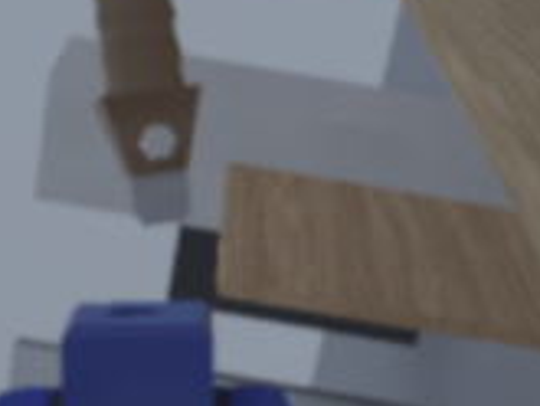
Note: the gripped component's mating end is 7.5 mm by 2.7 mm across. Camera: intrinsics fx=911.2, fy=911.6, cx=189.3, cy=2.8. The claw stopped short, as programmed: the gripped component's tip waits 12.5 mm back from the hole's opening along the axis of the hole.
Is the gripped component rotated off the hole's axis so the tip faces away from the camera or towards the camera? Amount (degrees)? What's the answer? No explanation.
11° towards

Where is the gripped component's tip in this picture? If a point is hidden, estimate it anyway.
[163, 223]

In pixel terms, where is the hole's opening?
[134, 311]

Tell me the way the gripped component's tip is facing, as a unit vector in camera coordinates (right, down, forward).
[0.15, 0.97, -0.19]

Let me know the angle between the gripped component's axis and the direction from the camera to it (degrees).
88

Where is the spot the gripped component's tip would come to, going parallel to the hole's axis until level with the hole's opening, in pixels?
[164, 321]

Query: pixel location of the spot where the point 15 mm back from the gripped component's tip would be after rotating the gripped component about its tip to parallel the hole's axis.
[162, 106]
